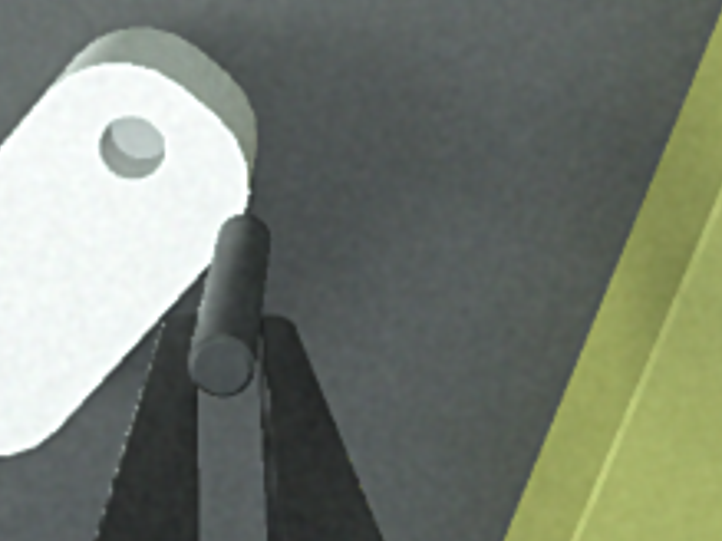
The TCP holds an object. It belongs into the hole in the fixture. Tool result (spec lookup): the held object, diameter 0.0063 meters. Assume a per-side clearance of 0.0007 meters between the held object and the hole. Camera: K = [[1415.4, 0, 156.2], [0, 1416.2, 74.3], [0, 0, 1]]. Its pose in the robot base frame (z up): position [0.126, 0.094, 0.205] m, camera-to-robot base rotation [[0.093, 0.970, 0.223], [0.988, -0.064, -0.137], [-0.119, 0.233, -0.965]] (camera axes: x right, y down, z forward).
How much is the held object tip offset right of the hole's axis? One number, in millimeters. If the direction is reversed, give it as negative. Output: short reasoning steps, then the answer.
Leading end at (244, 237), hole at (132, 148)
Gap along the axis ≈ 1.1 mm
Pushed straight in, it lands at (244, 234)
Its miss has a component of 132.7 px right
Scale that way ≈ 8.56 px/mm
Offset = 132.7 / 8.56 = 15.5 mm
Final answer: +15.5

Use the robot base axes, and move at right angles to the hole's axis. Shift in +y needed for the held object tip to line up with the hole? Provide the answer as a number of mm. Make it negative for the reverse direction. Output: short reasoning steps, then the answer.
Move right ≈ -15.5 mm, along [0.37, 0.93, 0.00]
Move away from the camera ≈ -5.9 mm, along [0.93, -0.37, 0.00]
y: -15.5 × 0.93 + -5.9 × -0.37 = -12.2 mm
Final answer: -12.2

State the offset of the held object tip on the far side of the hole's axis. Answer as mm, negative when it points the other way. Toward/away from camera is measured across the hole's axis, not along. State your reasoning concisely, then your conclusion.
Leading end at (244, 237), hole at (132, 148)
Gap along the axis ≈ 1.1 mm
Pushed straight in, it lands at (244, 234)
Its miss has a component of 47.7 px away from the camera
Scale that way ≈ 8.11 px/mm
Offset = 47.7 / 8.11 = 5.9 mm
Final answer: +5.9

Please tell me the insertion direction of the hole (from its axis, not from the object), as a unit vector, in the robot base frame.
[0.00, 0.00, -1.00]

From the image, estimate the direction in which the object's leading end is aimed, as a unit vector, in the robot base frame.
[0.00, 0.00, -1.00]

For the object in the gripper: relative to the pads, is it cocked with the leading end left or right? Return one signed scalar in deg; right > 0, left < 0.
+6

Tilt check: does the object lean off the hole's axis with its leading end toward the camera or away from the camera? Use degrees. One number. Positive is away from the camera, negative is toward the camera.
0
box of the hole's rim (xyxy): [99, 116, 165, 180]
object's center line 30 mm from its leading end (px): (225, 344)
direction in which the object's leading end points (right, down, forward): [0.12, -0.23, 0.97]
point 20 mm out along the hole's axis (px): (106, 203)
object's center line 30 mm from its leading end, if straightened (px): (225, 344)
